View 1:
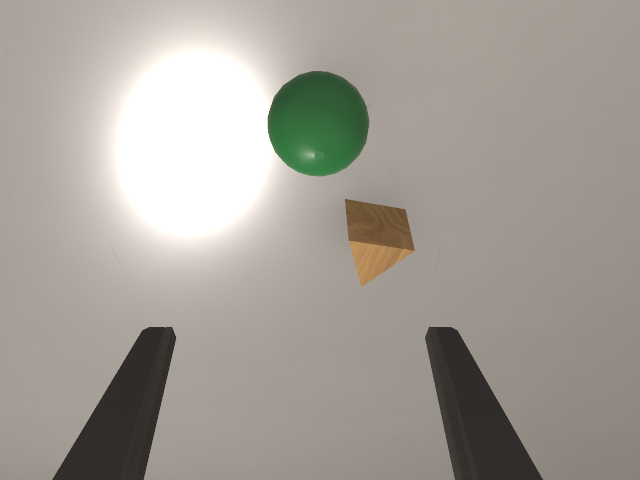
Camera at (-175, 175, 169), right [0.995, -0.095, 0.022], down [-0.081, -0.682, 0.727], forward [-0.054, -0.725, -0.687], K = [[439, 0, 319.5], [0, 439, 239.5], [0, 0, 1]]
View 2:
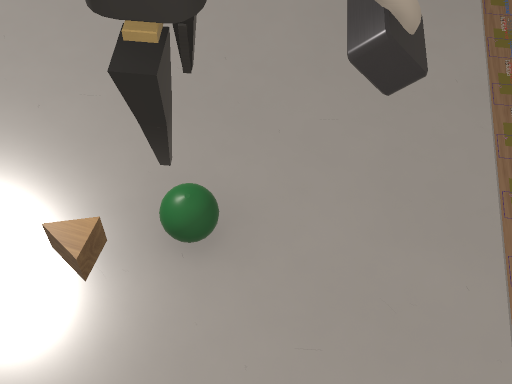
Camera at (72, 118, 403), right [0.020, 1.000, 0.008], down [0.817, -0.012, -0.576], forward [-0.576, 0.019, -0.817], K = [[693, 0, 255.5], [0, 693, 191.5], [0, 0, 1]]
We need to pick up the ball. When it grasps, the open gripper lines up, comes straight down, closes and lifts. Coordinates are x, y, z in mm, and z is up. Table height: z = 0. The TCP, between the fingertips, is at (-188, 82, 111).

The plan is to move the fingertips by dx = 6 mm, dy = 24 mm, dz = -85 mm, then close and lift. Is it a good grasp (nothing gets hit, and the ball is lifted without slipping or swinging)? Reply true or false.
false

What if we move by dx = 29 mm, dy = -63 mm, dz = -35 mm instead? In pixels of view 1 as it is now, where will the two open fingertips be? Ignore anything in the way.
(317, 334) and (470, 333)

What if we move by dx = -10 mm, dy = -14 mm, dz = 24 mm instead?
(130, 454) and (397, 451)

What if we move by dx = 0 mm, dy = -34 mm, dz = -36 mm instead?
(227, 292) and (400, 293)

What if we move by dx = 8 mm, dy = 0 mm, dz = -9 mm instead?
(212, 297) and (450, 298)
